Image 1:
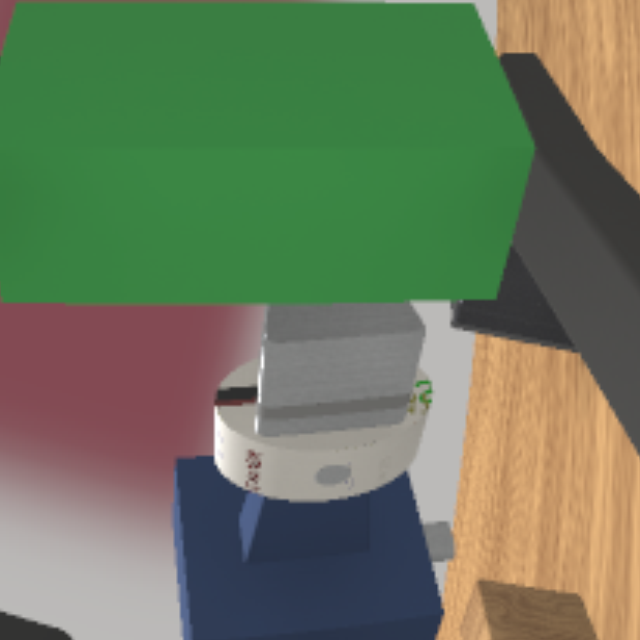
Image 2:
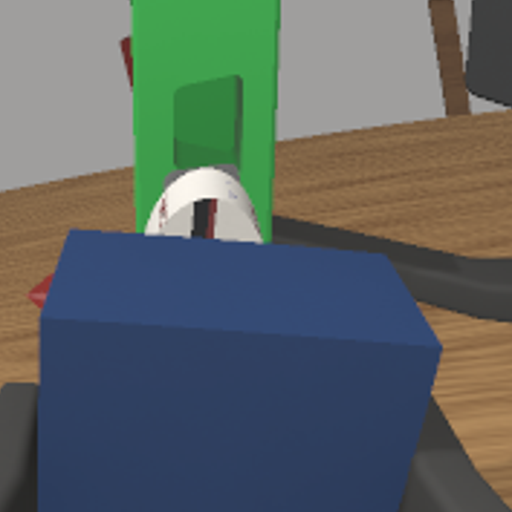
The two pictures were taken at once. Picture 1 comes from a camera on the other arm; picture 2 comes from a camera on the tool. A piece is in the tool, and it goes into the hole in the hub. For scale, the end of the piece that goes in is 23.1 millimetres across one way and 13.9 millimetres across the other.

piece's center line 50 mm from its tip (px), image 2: [207, 341]
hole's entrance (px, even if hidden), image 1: [253, 227]
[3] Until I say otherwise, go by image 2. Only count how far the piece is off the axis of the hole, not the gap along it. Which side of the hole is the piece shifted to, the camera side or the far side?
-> The far side, 12.1 mm.
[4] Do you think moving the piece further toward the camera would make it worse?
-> No
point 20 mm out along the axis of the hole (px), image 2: [212, 159]
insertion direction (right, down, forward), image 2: [0.00, -0.55, 0.84]
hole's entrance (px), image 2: [207, 129]
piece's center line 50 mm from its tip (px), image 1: [310, 496]
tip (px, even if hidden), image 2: [196, 214]
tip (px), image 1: [338, 302]
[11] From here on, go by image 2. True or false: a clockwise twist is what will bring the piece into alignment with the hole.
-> False
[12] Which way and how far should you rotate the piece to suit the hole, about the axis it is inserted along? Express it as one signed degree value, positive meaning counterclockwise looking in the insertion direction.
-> +5°
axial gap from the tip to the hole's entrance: 16.7 mm
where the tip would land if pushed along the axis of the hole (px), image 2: [194, 185]
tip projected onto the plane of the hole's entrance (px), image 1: [350, 212]
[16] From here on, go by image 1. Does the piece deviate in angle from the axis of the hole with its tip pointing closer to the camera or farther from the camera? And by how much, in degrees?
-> 0°
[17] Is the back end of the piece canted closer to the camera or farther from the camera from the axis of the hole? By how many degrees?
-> 0°
